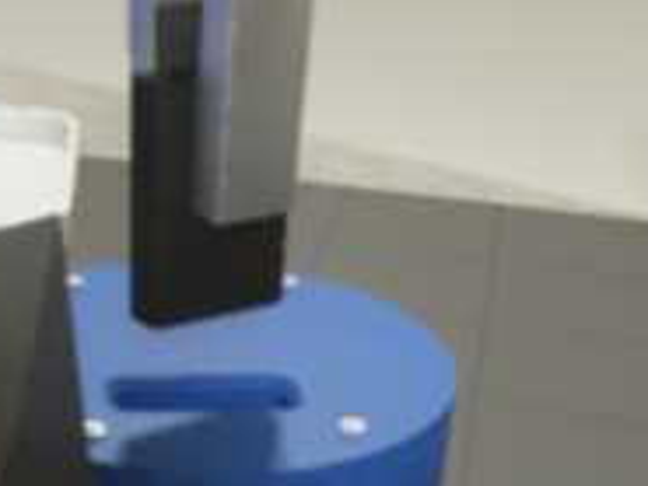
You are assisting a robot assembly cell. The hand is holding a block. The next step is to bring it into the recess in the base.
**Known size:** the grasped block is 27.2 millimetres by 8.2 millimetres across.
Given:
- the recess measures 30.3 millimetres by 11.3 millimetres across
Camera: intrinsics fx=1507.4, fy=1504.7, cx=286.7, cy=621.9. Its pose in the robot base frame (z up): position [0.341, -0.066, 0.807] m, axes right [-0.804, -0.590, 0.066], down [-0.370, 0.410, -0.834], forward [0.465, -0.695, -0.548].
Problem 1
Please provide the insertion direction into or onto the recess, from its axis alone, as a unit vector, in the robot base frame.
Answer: [0.00, 0.00, -1.00]
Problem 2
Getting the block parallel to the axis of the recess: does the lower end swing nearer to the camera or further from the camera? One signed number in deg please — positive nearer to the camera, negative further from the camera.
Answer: -2
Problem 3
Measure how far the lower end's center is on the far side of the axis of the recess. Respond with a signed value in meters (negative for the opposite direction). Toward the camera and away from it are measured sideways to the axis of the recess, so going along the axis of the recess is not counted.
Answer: 0.0000
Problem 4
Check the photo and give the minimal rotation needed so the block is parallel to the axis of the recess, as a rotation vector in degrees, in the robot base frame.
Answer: [-1, -1, 0]
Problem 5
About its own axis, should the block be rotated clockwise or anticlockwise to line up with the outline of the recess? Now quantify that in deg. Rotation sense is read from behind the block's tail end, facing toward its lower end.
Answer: clockwise, 30°
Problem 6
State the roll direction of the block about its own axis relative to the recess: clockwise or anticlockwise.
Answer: anticlockwise
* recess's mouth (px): [203, 392]
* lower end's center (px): [207, 309]
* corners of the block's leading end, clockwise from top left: [126, 316], [255, 289], [284, 302], [155, 332]
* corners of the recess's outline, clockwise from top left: [113, 380], [283, 378], [294, 405], [118, 408]
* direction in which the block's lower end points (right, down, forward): [-0.06, 0.85, 0.52]
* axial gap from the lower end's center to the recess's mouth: 0.0154 m
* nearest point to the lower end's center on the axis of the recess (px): [206, 309]
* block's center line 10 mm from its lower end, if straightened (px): [209, 252]
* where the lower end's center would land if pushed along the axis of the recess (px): [203, 393]
